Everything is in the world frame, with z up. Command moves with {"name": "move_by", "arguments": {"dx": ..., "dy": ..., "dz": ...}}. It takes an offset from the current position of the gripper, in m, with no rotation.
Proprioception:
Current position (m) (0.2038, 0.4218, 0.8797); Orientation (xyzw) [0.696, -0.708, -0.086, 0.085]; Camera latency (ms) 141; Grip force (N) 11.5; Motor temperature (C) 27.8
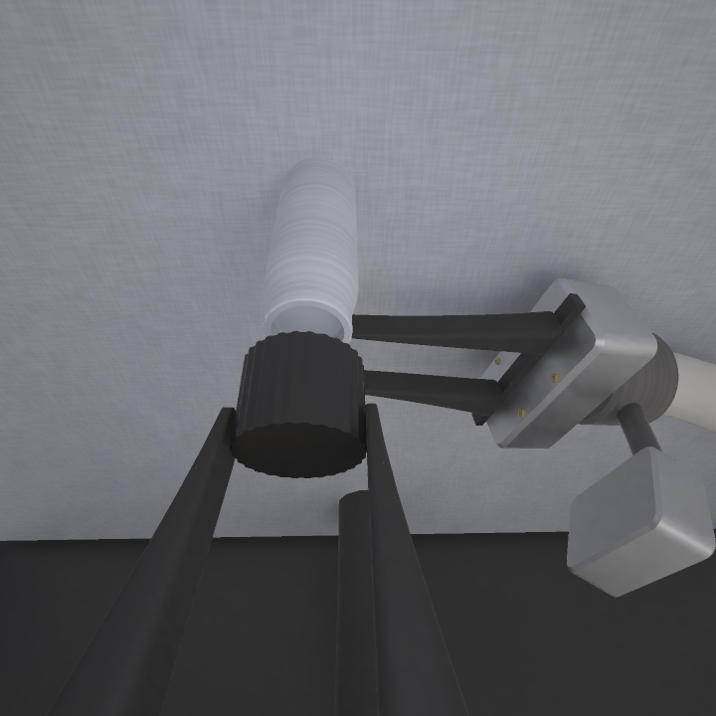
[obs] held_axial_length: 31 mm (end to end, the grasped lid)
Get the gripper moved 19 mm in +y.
{"name": "move_by", "arguments": {"dx": 0.0000, "dy": 0.0190, "dz": 0.0000}}
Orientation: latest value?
[0.696, -0.708, -0.086, 0.085]
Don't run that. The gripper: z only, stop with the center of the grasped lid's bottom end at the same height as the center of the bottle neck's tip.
{"name": "move_by", "arguments": {"dx": 0.0000, "dy": 0.0000, "dz": -0.0182}}
